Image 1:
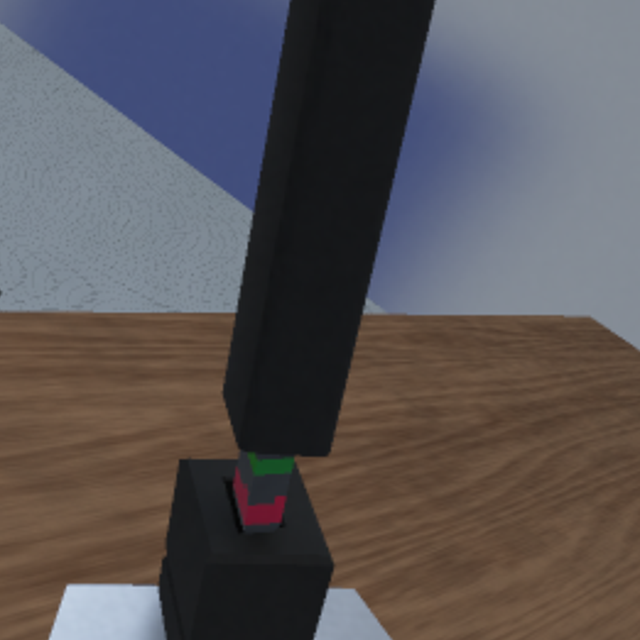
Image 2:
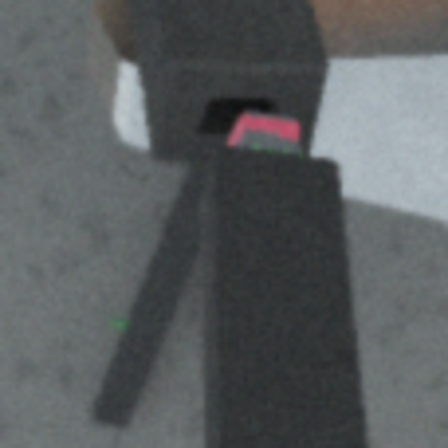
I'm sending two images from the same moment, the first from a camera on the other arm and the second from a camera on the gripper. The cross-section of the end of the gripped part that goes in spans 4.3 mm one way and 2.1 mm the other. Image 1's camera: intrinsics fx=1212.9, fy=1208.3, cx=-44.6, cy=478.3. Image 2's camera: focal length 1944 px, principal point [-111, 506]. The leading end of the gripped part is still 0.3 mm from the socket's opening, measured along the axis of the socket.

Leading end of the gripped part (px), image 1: [254, 517]
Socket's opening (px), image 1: [254, 504]
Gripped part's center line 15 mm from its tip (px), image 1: [303, 272]
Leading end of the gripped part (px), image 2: [265, 126]
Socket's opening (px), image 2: [239, 117]
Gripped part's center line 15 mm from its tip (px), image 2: [274, 277]
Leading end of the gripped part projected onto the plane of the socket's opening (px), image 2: [265, 123]
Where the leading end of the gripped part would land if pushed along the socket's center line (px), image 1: [253, 521]
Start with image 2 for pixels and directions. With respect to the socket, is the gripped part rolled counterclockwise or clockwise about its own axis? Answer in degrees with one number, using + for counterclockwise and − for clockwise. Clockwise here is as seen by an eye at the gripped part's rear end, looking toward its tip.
-3
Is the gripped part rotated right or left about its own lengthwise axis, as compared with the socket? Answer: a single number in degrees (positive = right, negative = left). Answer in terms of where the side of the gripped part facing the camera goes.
3
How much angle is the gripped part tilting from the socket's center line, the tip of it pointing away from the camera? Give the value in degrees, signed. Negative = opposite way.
3
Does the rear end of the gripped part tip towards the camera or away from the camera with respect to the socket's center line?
Towards
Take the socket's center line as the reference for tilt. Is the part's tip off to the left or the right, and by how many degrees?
The right, 5°
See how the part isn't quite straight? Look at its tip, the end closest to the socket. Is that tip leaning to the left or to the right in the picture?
Right
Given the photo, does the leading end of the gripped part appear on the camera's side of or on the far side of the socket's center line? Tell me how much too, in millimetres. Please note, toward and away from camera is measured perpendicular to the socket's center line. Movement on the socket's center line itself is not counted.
0.8 mm to the far side
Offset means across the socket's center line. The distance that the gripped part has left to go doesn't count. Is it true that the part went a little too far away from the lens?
Yes
